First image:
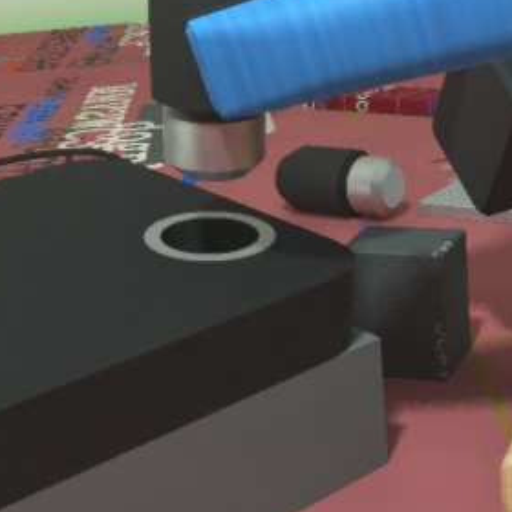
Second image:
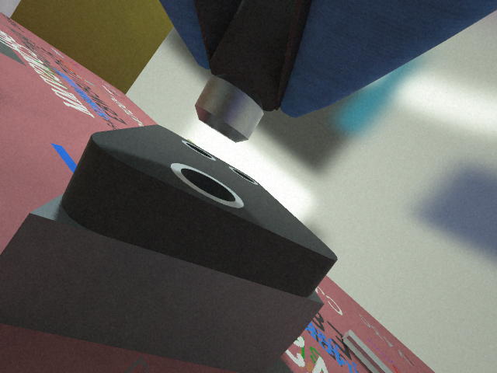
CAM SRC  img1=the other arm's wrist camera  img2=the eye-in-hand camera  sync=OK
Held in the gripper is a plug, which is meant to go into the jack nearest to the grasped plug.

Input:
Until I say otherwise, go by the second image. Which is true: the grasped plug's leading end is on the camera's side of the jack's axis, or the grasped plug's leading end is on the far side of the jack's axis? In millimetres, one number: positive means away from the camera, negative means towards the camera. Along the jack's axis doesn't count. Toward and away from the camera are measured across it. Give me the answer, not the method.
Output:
2.0

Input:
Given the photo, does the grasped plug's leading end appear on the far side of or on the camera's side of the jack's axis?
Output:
Far side
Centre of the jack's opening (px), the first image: (209, 235)
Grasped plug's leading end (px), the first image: (215, 169)
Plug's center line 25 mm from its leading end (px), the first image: (213, 31)
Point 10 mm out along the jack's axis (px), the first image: (209, 185)
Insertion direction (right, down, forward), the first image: [-0.01, 0.91, 0.41]
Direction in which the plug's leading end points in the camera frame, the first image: [-0.01, 0.91, 0.41]
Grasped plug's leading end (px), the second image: (217, 131)
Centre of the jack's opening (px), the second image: (209, 184)
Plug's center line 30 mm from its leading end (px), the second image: (272, 36)
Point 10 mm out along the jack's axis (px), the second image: (225, 156)
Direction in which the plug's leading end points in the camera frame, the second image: [-0.52, 0.84, 0.14]
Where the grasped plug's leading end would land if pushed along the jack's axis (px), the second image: (193, 173)
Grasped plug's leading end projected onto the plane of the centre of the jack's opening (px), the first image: (216, 247)
